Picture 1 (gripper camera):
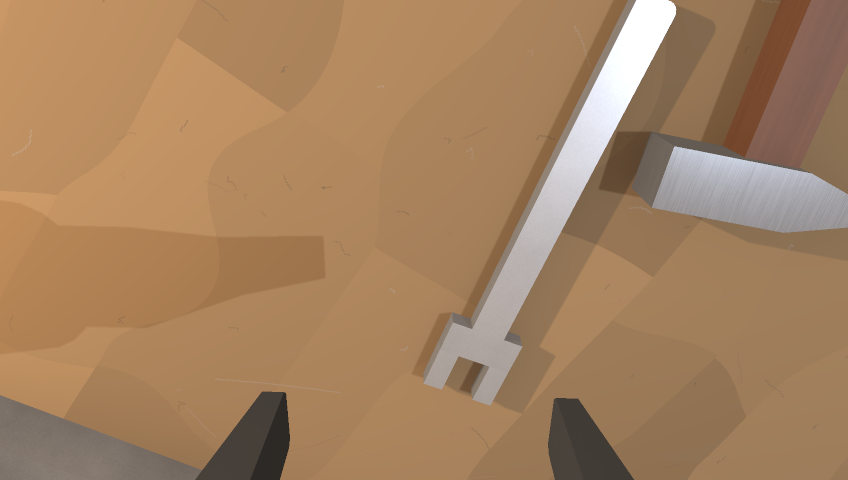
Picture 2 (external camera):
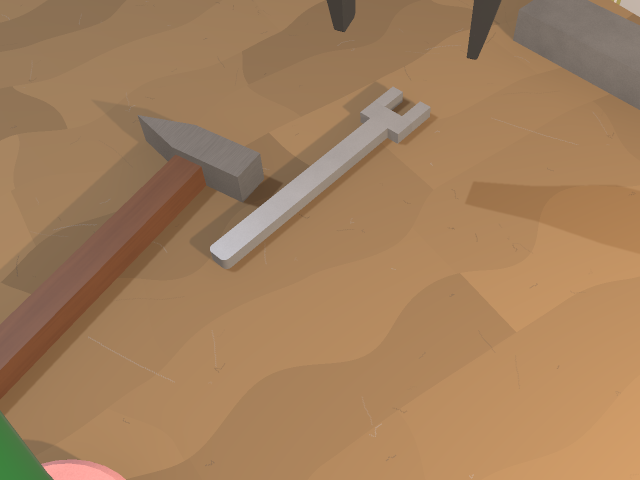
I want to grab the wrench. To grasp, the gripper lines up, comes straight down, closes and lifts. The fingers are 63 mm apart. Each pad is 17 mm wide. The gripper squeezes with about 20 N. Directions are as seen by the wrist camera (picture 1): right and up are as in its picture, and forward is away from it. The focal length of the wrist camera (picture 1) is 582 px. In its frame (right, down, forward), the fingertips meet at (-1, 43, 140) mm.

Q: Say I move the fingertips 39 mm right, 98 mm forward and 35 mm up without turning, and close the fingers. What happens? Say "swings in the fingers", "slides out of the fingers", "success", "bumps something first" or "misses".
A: success
